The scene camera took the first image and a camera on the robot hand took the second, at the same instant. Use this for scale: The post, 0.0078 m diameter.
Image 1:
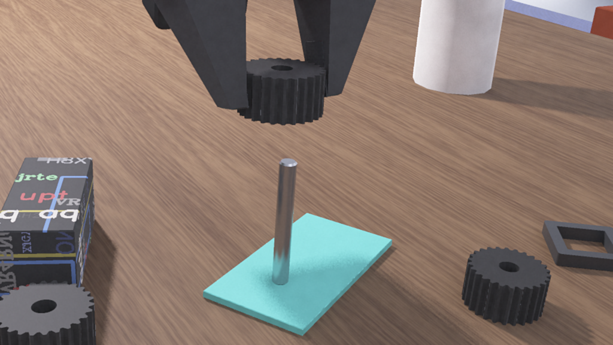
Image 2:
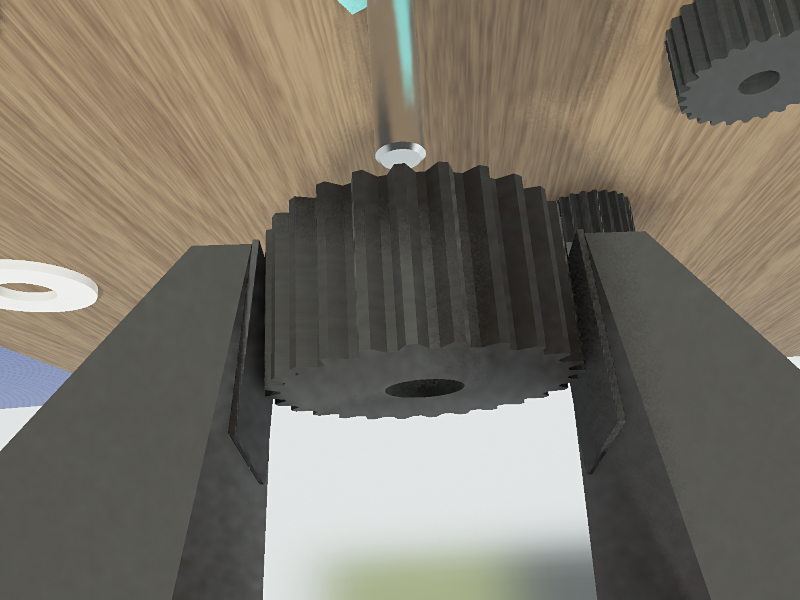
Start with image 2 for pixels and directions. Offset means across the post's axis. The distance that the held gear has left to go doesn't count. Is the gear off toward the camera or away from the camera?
toward the camera
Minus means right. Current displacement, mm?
-1 mm
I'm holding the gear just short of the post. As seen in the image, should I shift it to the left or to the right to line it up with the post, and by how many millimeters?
To the left, 1 mm
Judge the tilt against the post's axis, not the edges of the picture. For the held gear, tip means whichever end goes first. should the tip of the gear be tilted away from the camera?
no
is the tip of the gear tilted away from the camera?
yes
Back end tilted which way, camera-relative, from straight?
Toward the camera.
